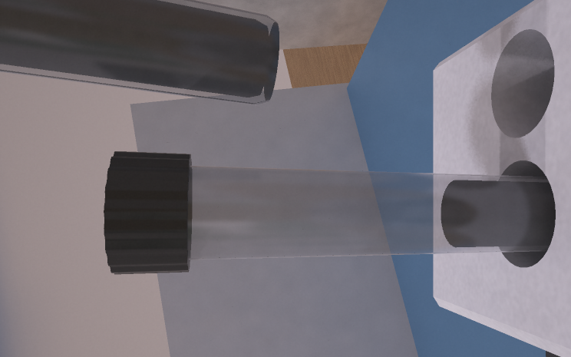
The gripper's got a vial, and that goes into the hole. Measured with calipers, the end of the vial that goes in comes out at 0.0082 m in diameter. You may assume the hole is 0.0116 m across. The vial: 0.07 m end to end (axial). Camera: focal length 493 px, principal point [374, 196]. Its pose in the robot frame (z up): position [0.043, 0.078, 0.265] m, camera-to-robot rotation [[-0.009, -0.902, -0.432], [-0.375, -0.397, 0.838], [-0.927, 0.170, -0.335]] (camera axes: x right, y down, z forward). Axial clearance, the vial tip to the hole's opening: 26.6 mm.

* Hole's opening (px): [519, 84]
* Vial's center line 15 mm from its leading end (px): [85, 31]
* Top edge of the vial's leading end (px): [275, 21]
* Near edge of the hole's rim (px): [553, 87]
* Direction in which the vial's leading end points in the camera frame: [0.92, 0.06, 0.38]
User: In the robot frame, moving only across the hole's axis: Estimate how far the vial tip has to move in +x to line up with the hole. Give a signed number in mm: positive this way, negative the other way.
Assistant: 0
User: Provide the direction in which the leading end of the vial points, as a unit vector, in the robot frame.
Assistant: [-0.23, -0.05, -0.97]
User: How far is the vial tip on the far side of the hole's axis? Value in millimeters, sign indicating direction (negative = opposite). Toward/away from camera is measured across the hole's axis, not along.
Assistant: 0
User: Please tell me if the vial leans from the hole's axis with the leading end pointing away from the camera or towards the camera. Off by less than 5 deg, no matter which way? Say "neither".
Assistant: neither
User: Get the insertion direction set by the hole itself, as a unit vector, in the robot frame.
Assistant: [-0.16, -0.10, -0.98]
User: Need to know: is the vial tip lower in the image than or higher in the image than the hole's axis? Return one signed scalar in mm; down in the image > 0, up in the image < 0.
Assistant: 0
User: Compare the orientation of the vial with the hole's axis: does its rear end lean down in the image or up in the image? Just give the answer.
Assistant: Up
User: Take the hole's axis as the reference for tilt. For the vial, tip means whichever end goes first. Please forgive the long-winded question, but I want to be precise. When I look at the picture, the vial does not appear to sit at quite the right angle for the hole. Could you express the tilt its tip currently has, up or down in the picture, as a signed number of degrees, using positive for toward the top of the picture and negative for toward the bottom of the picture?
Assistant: -4°
